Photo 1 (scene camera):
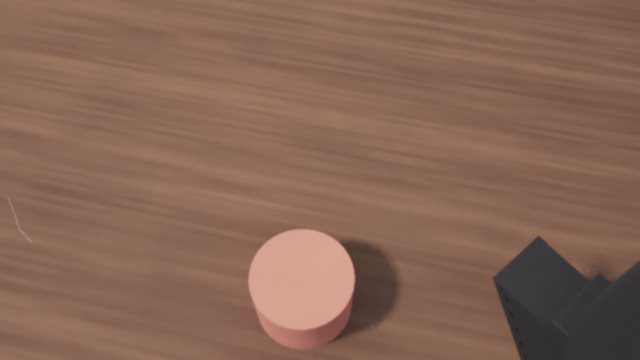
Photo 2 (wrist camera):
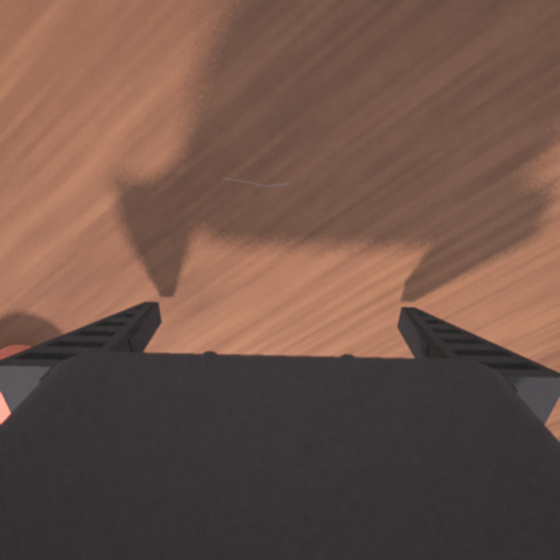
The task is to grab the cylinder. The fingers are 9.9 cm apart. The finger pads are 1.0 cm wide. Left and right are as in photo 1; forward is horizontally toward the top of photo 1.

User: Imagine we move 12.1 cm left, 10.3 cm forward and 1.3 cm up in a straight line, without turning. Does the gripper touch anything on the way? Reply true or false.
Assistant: false
